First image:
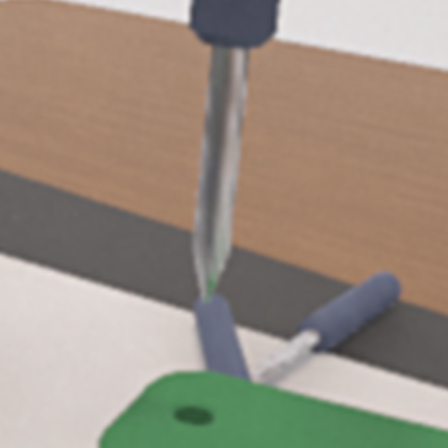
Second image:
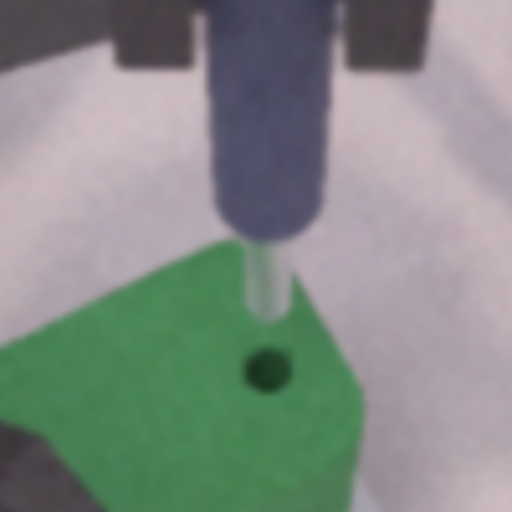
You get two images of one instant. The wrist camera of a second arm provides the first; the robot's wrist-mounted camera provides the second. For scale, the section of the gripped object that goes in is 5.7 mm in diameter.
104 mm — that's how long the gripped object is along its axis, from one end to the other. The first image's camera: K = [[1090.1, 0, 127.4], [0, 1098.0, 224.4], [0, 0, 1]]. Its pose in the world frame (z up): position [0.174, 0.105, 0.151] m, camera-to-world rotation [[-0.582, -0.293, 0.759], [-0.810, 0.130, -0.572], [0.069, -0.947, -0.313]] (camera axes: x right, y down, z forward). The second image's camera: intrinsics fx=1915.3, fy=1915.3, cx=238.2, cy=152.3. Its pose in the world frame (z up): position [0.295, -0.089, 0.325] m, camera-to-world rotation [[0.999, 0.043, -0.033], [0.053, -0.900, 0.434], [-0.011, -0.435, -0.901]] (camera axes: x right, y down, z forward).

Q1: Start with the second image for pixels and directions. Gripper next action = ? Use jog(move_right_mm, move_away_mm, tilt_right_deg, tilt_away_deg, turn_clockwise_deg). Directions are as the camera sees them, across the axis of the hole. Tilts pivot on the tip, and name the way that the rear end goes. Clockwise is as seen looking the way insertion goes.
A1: jog(0.1, 0.2, 0, 0, 0)
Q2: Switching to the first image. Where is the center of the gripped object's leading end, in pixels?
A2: (206, 301)
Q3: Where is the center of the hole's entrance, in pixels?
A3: (194, 412)
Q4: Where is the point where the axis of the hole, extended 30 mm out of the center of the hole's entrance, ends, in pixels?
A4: (211, 233)
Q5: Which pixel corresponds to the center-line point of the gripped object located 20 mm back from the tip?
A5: (218, 175)
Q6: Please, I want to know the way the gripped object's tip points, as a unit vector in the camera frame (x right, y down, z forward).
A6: [-0.07, 0.95, 0.31]
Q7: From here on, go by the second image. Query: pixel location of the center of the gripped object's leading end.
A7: (267, 322)
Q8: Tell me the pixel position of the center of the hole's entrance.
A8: (267, 369)
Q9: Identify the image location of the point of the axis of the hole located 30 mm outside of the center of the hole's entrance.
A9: (268, 290)
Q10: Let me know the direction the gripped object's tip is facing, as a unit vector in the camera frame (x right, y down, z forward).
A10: [0.01, 0.43, 0.90]
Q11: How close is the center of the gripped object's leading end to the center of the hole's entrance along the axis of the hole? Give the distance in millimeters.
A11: 19 mm
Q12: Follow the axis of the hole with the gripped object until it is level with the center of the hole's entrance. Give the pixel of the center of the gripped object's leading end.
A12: (267, 370)
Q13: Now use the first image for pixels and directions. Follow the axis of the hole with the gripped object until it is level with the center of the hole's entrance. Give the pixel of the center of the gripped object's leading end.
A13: (195, 412)
